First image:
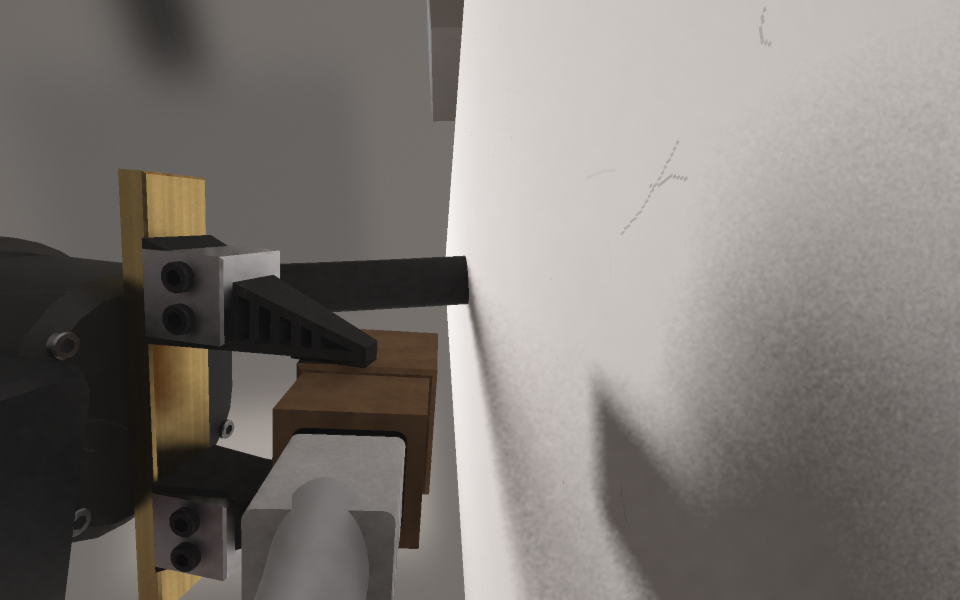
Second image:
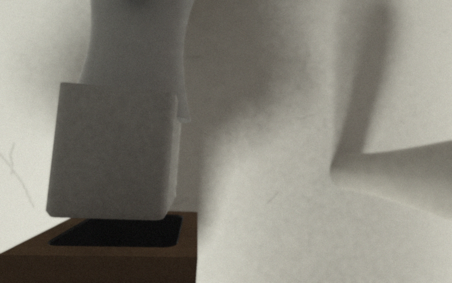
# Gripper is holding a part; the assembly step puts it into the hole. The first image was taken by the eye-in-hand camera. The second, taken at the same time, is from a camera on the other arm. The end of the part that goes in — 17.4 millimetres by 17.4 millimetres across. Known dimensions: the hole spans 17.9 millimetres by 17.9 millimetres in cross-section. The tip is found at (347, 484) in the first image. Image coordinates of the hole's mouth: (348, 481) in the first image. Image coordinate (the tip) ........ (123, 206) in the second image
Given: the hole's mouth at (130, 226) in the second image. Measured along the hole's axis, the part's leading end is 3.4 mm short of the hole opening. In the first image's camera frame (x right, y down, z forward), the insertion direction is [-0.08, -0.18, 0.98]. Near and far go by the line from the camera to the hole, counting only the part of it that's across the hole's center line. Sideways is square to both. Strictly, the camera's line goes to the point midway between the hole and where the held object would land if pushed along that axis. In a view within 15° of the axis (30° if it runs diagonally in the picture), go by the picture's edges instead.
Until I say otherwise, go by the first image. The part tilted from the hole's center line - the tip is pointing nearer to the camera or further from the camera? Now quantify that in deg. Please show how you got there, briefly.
If it were straight, the part would be seen about 32° from end-on
It's seen about 32° from end-on
Its back end leans 32 - 32 = 0°
So: 0 deg
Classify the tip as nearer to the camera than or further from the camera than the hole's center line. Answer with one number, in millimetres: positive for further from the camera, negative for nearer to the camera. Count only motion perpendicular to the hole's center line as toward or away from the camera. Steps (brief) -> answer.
The first image: tip at (347, 484), hole at (348, 481)
The second image: tip at (123, 206), hole at (130, 226)
Let g be the gap along the axis, d the offset away from the first image's camera, and s the offset to the right in the first image
s ≈ 0.0 mm
In the first image it looks 0.4 mm out along the axis: 0.53 g + 0.85 d = 0.4
In the second image it looks 3.5 mm out along the axis: 0.96 g - 0.14 d + 0.25 s = 3.5
Solving: g = 3.4 mm, d = -1.7 mm
So: -1.7
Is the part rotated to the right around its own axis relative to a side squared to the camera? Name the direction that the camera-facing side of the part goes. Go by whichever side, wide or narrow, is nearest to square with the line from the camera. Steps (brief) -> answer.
Across its tip, its midline runs from (293, 483) to (400, 485)
Square to the camera, that would run from (295, 471) to (398, 497)
So it's rolled about 14° to the left
So: No
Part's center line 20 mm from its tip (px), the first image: (317, 577)
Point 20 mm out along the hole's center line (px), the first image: (319, 568)
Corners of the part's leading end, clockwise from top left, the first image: (294, 433), (403, 437), (397, 532), (293, 530)
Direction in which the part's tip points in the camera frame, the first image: [-0.09, -0.18, 0.98]
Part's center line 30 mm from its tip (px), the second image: (137, 48)
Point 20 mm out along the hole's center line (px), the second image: (139, 117)
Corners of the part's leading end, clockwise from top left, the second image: (45, 217), (95, 196), (173, 199), (162, 220)
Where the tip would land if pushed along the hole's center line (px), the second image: (121, 225)
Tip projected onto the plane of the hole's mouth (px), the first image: (351, 472)
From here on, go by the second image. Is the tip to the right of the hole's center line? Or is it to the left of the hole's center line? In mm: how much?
Left, 1.4 mm
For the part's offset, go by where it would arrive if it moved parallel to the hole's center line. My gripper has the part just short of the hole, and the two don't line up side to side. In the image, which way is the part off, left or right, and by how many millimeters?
Left, 1.4 mm
